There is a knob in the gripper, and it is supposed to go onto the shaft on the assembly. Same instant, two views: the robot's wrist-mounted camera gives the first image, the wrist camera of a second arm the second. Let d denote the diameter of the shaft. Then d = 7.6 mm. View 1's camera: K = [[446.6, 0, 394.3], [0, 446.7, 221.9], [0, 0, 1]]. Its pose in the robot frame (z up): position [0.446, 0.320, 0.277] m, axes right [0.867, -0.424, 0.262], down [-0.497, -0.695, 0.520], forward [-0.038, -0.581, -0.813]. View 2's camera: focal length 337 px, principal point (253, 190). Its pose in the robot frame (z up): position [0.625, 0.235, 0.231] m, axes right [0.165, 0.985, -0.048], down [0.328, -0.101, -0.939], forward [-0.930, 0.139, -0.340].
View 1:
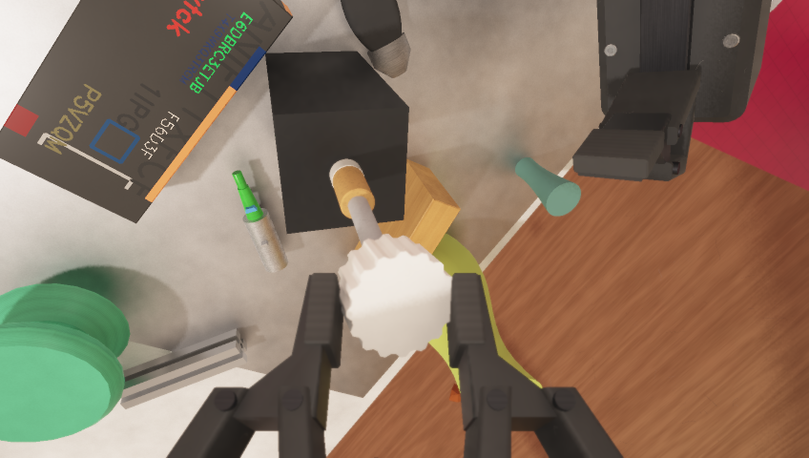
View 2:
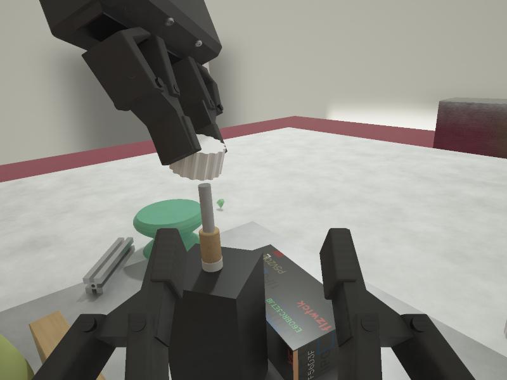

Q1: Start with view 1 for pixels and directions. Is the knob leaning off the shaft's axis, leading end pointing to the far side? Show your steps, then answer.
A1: If it were straight, the knob would be seen about 42° from end-on
It's seen about 28° from end-on
Its rear end leans 42 - 28 = 14° to the near side, so its leading end points to the far side
Answer: Yes
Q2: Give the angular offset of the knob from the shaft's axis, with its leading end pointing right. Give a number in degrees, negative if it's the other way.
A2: -7
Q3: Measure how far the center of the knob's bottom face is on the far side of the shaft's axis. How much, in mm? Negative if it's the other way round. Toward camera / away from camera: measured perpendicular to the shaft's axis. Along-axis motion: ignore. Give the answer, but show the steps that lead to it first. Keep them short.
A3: View 1: leading end at (386, 282), shaft at (376, 251)
View 2: leading end at (195, 168), shaft at (204, 185)
Let g be the gap along the axis, d the offset away from view 1's camera, and s the offset to the right in view 1
s ≈ -0.8 mm
In view 1 it looks 9.7 mm out along the axis: 0.62 g + 0.79 d = 9.7
In view 2 it looks 10.2 mm out along the axis: 0.95 g + 0.06 d - 0.31 s = 10.2
Solving: g = 10.2 mm, d = 4.3 mm
Answer: 4.3
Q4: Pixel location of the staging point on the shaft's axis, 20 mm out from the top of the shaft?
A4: (393, 293)
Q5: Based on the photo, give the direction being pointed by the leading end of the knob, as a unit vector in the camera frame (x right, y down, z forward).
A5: [-0.29, -0.26, 0.92]
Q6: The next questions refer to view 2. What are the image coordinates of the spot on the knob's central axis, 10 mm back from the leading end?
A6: (197, 153)
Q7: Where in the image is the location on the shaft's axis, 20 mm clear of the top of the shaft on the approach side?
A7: (200, 152)
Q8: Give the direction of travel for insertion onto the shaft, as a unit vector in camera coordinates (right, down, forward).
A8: [0.05, 0.94, 0.34]
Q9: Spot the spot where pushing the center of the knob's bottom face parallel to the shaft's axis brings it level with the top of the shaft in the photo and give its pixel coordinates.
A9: (197, 184)
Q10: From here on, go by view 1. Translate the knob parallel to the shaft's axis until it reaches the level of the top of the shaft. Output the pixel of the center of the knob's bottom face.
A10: (378, 262)
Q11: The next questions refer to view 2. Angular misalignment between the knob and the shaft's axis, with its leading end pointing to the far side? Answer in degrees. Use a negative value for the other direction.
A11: 10
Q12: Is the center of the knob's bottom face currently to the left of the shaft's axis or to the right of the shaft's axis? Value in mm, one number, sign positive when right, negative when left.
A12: -4.2
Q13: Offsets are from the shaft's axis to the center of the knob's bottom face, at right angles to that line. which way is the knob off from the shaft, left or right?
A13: left
